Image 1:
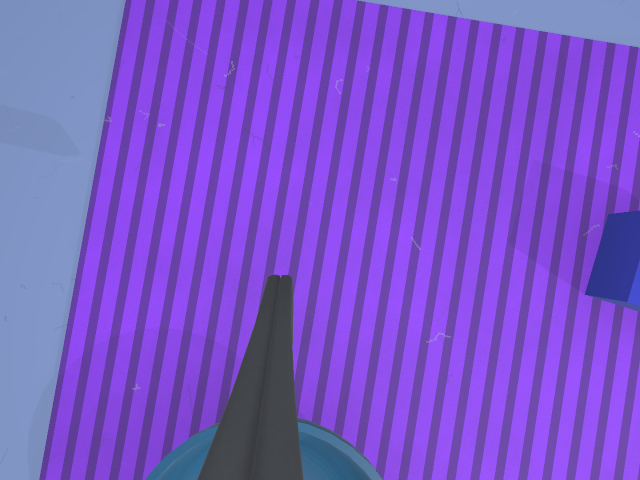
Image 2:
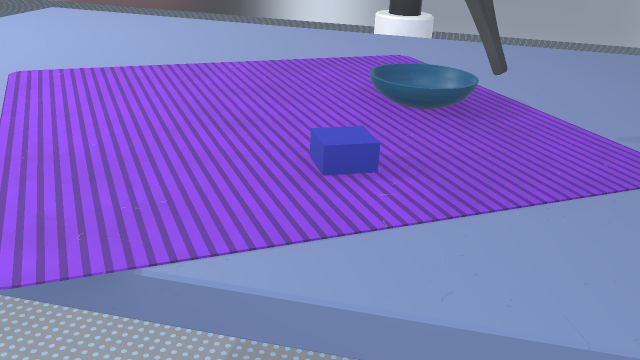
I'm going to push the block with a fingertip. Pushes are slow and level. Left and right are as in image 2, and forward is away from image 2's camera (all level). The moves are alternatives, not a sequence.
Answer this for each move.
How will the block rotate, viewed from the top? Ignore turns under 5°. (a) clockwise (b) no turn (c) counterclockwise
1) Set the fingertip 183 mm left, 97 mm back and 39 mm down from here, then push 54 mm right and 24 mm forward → a
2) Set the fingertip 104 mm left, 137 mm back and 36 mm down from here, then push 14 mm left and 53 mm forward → b
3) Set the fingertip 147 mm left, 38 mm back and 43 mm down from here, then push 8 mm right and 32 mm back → c
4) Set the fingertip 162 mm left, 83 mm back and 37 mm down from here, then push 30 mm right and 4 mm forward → b
